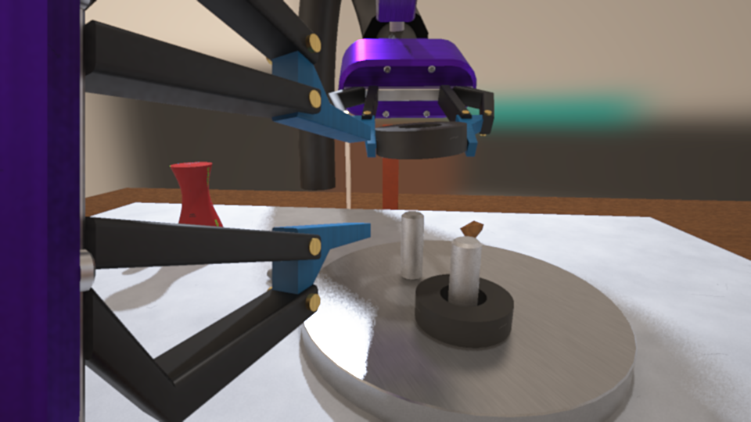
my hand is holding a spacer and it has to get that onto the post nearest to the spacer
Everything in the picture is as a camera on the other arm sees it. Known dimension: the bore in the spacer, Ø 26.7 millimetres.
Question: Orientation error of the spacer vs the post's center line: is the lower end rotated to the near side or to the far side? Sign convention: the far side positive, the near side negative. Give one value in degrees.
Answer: 4
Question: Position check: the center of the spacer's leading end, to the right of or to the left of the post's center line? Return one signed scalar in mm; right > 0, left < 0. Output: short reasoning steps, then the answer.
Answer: Lower end at (420, 151), post at (412, 213)
Gap along the axis ≈ 46.1 mm
Pushed straight on, it lands at (418, 221)
Its miss has a component of 5.8 px right
Scale that way ≈ 1.46 px/mm
Offset = 5.8 / 1.46 = 4.0 mm
=> 4.0
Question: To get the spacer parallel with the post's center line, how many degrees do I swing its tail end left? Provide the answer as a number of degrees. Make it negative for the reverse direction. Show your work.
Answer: Lower end at (420, 151)
10 mm back along its center line: (420, 135)
If it were straight, that would be at (421, 135)
The difference has a component of 0.9 px left
At about 1.63 px/mm, that's 0.9 / 1.63 = 0.6 mm
Its tail end leans asin(0.6 / 10) = 3° that way, so its lower end points right
=> -3
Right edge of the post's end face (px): (421, 213)
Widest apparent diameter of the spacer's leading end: 90 px
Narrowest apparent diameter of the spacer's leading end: 14 px
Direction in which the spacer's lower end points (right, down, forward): [0.07, 0.95, 0.31]
